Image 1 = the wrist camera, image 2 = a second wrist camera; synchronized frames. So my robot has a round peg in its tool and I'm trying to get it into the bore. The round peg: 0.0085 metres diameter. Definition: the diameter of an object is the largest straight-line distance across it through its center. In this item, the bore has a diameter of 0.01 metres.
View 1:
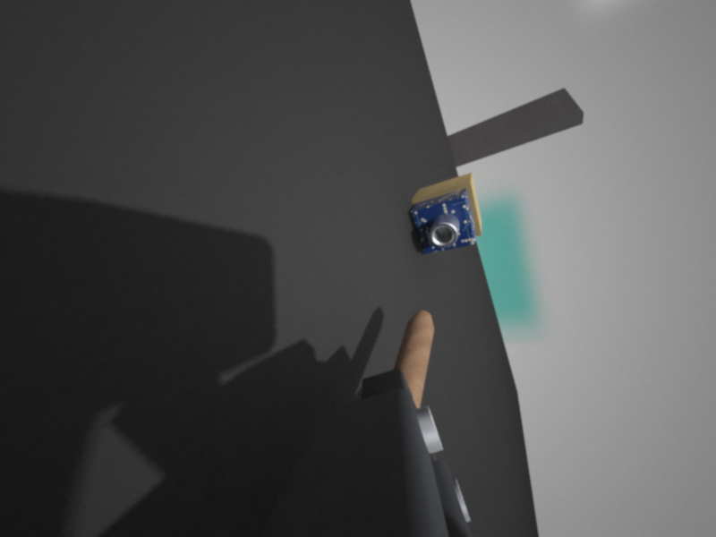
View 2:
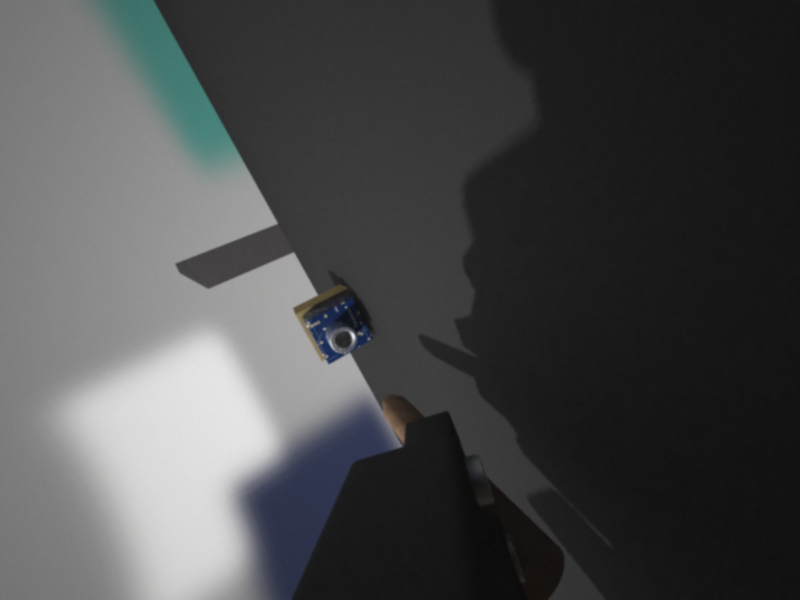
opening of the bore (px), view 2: (344, 340)
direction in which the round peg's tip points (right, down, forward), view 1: [0.37, -0.56, 0.74]
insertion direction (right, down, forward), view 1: [0.38, -0.51, 0.77]
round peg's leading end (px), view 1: (423, 316)
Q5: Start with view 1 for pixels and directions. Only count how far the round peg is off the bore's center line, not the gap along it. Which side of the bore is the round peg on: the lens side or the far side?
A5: the lens side
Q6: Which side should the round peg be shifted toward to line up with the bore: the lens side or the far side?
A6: the far side
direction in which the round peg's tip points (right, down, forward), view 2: [-0.39, -0.08, 0.92]
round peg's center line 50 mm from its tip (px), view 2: (503, 531)
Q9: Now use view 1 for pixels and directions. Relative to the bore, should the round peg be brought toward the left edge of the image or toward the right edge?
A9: It should be brought toward the left edge.
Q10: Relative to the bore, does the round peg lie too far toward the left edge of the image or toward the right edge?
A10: It lies too far toward the right edge.
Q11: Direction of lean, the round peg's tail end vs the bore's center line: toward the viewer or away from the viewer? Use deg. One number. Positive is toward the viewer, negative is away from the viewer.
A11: -3
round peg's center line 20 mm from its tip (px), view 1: (410, 366)
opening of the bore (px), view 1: (443, 235)
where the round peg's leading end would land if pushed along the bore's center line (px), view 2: (342, 343)
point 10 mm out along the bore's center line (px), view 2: (348, 344)
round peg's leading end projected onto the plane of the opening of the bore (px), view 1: (445, 233)
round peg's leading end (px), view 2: (390, 402)
